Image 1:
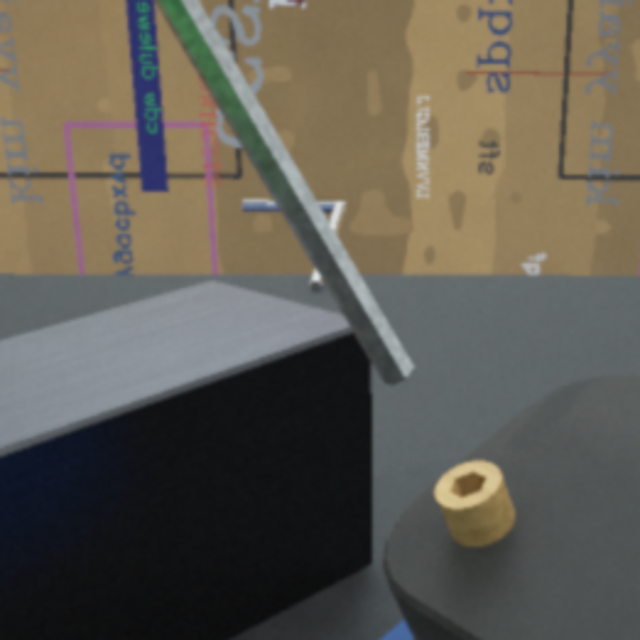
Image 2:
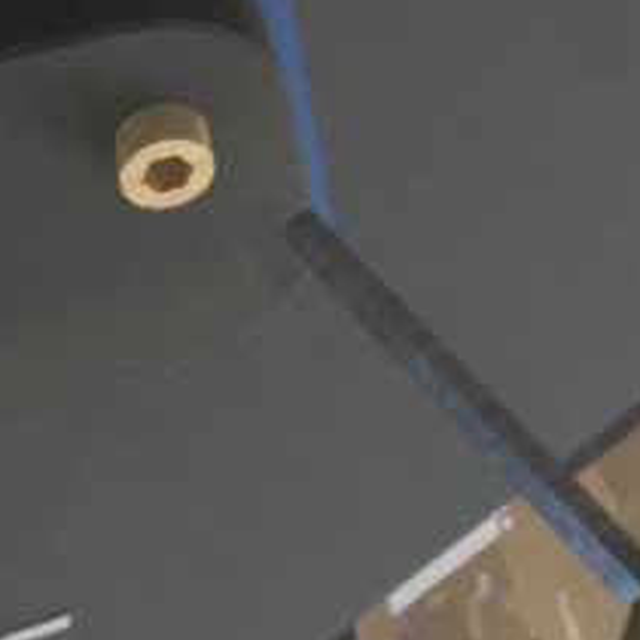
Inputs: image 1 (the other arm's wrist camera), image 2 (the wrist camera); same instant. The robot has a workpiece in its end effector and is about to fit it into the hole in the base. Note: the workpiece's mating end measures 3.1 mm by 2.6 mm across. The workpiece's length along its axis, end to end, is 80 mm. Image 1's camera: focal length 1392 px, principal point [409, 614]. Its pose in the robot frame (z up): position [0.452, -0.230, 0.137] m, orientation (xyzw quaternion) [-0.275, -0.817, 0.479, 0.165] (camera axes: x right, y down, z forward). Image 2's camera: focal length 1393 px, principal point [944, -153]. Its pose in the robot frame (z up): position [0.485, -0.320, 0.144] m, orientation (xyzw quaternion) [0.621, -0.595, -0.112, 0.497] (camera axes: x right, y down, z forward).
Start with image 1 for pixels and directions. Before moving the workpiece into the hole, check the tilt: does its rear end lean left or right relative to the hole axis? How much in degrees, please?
Left, 9°

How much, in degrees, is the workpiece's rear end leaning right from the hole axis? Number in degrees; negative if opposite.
-9

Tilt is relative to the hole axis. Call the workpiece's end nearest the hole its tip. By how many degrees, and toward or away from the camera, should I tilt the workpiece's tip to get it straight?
14 degrees, away from the camera.

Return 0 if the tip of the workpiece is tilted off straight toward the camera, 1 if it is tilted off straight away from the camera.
0

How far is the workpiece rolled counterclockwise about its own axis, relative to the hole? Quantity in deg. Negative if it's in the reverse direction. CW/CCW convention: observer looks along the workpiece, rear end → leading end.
-9

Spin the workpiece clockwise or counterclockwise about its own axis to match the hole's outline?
Counterclockwise

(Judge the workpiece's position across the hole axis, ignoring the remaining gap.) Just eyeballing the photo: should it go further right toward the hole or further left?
It should go further right.

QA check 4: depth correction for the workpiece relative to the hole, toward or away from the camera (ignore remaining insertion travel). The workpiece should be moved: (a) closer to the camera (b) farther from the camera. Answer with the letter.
a

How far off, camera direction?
7.2 mm too far from the camera.
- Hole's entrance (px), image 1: [468, 484]
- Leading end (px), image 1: [400, 377]
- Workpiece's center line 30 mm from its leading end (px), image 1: [210, 58]
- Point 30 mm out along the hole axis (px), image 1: [350, 179]
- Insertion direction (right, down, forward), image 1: [0.32, 0.68, 0.66]
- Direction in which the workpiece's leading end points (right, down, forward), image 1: [0.49, 0.75, 0.45]
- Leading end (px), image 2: [300, 226]
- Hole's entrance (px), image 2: [168, 174]
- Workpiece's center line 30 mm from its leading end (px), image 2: [538, 477]
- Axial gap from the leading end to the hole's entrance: 8.2 mm
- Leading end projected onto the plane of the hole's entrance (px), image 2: [280, 159]
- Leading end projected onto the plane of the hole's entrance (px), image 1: [428, 448]

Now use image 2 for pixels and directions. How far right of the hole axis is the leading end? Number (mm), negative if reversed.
7.4

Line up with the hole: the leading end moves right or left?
Left
